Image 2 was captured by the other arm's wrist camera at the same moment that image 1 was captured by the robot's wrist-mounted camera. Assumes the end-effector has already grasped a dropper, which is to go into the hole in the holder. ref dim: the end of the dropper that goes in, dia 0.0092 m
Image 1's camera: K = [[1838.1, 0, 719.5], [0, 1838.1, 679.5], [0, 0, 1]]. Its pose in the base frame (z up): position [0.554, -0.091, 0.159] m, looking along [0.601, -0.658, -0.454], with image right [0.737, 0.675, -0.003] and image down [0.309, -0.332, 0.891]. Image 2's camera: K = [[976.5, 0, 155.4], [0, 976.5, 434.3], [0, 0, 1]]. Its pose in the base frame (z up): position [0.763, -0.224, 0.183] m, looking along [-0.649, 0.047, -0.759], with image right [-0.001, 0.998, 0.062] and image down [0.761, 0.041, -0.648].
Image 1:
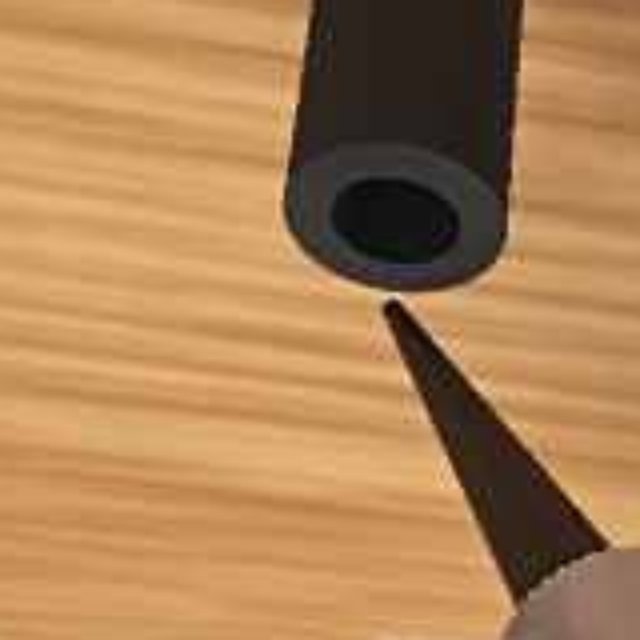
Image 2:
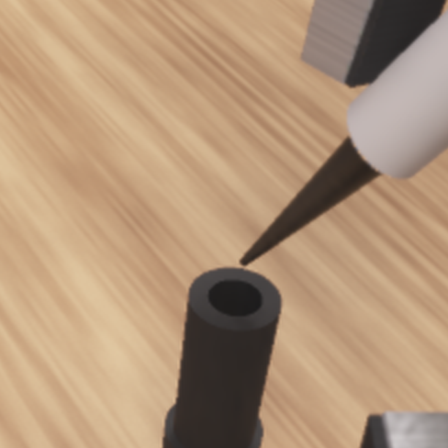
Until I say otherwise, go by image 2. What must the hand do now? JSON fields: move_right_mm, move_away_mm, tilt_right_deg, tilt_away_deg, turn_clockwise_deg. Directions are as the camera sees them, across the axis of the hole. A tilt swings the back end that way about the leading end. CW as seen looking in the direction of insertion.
{"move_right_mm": -0.4, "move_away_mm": 0.2, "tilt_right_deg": -29, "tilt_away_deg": 10, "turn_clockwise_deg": 0}
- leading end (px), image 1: (391, 307)
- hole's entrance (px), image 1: (395, 222)
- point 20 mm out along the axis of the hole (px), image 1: (375, 415)
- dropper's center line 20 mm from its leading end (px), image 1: (487, 457)
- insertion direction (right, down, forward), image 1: [0.00, -0.89, 0.45]
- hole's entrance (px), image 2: (235, 297)
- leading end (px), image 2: (243, 262)
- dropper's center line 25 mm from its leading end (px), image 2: (325, 189)
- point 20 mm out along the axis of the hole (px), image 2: (248, 216)
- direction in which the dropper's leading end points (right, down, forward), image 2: [-0.50, 0.37, 0.78]
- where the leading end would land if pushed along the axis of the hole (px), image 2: (237, 298)
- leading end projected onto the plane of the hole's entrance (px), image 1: (400, 221)
